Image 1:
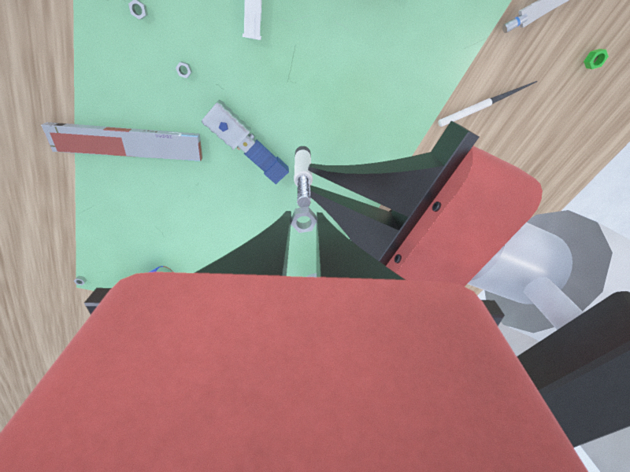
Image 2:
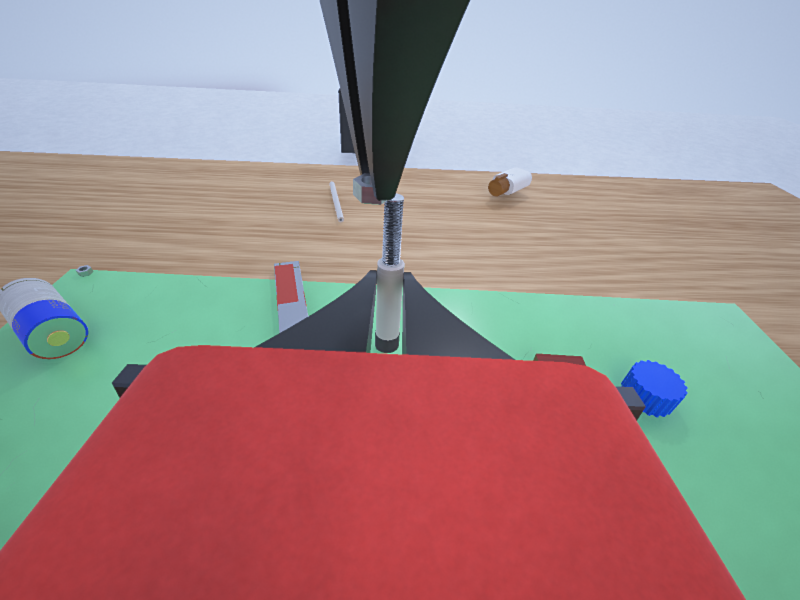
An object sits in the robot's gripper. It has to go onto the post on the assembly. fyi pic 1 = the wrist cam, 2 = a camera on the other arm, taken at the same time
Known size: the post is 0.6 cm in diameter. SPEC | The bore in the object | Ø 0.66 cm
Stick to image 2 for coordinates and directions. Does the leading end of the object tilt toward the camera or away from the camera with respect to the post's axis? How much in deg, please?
Away, 2.4°

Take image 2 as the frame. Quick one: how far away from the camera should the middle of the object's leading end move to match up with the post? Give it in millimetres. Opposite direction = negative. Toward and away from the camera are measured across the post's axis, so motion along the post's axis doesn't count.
2
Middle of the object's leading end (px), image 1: (303, 216)
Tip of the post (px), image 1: (303, 202)
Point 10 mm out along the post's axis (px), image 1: (304, 214)
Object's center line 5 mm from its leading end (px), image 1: (303, 222)
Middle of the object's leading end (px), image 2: (372, 197)
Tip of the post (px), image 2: (394, 196)
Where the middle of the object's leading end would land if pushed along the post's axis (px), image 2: (372, 198)
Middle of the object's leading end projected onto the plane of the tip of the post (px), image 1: (303, 216)

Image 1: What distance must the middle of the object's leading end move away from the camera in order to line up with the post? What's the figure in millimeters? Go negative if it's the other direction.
-7
